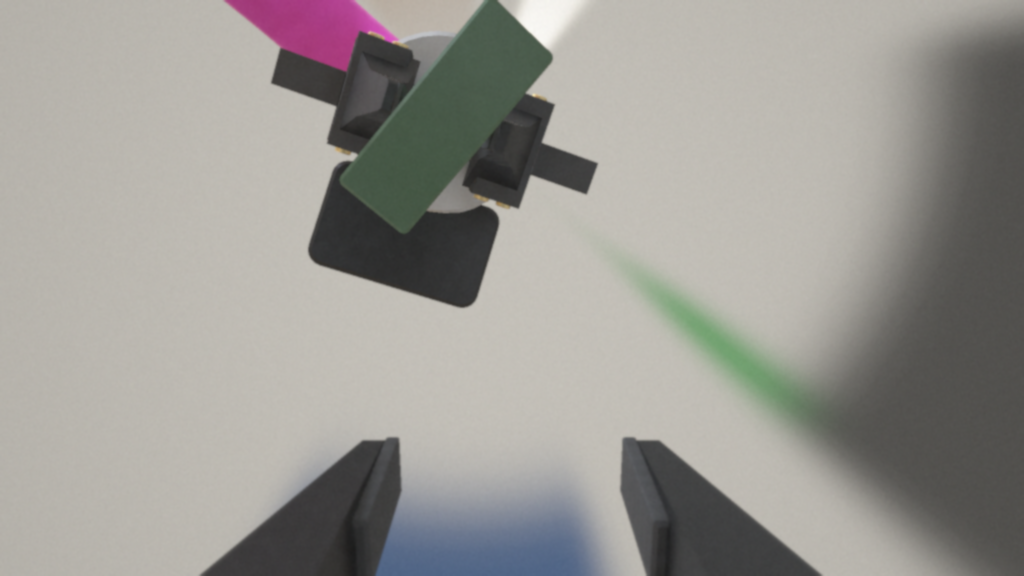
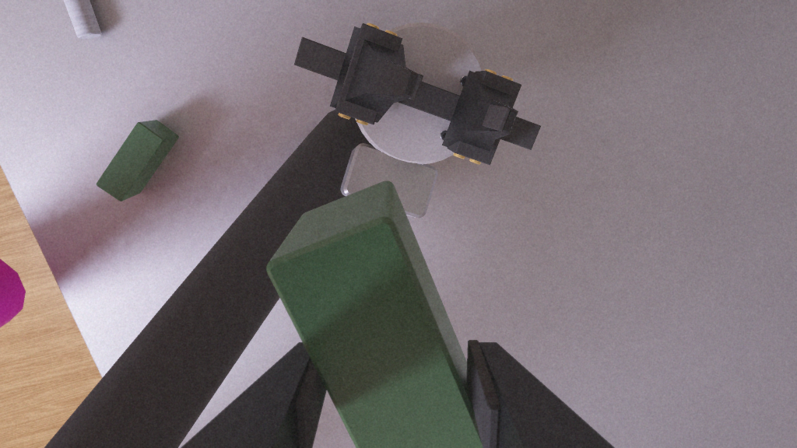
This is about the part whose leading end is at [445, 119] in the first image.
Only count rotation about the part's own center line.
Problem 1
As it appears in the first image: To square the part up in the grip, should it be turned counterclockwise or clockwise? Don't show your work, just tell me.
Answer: counterclockwise
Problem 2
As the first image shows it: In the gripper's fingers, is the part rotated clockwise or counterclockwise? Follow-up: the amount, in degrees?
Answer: 22° clockwise
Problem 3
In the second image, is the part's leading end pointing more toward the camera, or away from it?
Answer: away
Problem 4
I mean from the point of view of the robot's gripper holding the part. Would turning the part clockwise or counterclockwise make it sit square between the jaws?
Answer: clockwise
